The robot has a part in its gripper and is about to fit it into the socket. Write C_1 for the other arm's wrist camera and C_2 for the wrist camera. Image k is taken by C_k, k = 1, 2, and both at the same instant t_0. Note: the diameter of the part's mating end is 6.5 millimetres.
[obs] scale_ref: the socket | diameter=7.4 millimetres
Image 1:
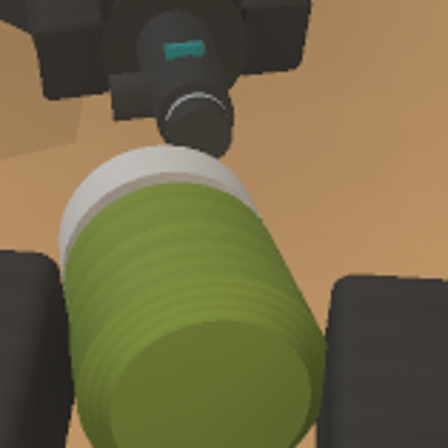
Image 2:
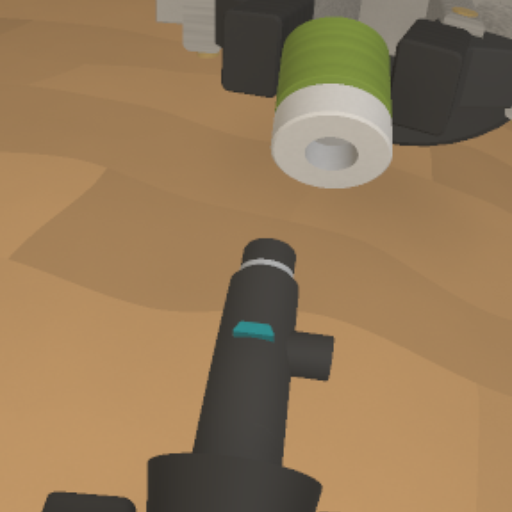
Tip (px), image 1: (201, 137)
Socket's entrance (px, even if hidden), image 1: (158, 237)
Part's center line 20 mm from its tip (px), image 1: (181, 70)
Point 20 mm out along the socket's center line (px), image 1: (132, 149)
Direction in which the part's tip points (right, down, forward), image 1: [0.18, 0.49, -0.85]
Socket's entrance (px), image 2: (331, 154)
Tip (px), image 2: (270, 252)
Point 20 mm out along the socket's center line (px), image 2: (325, 275)
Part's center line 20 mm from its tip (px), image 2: (245, 403)
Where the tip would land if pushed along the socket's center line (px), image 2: (281, 144)
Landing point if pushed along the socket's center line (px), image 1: (238, 214)
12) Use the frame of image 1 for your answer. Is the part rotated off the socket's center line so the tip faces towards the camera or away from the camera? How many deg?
1.5° away
